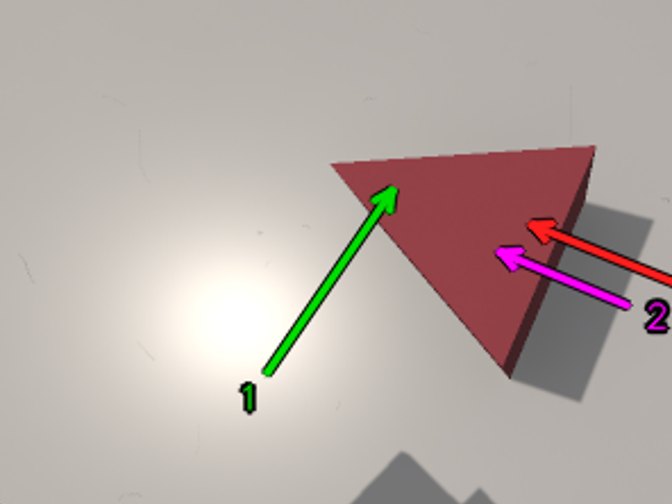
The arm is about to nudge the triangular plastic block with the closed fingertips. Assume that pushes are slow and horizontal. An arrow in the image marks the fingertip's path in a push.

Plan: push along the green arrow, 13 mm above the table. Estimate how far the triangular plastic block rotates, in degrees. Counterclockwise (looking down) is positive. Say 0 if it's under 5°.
-40
